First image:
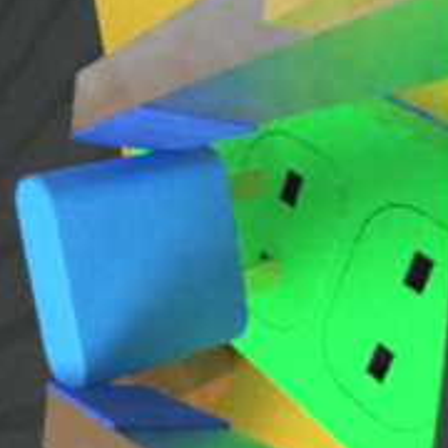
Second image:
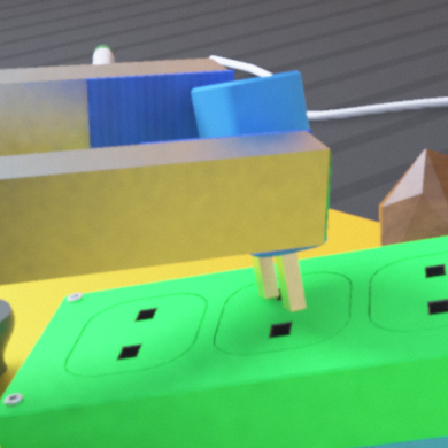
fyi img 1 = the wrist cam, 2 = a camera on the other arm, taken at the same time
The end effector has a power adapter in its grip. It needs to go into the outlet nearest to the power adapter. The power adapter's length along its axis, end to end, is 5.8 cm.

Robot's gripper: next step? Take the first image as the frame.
Swing the power adapter's tail end 10.9 degrees toward the top of the picture and 6.4 degrees nearer to the camera, pivoting on its tip. Turn it 25.7 degrees clockwise, as seen from its tail end. Shift the power adapter 1.1 mm toward the bottom of the picture and 0.5 mm further from the camera. Then guide it straight in.
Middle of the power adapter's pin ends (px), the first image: (270, 226)
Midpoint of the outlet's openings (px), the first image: (277, 230)
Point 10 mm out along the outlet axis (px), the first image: (247, 231)
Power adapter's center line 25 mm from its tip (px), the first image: (182, 249)
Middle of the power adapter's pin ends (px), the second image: (281, 303)
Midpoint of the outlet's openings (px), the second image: (284, 310)
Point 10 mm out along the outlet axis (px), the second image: (276, 277)
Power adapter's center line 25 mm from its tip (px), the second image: (265, 209)
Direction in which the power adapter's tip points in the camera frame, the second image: [0.17, 0.95, 0.26]
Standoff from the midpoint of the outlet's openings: 2.9 mm
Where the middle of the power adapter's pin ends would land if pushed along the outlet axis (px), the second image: (284, 312)
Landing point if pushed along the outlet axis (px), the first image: (278, 225)
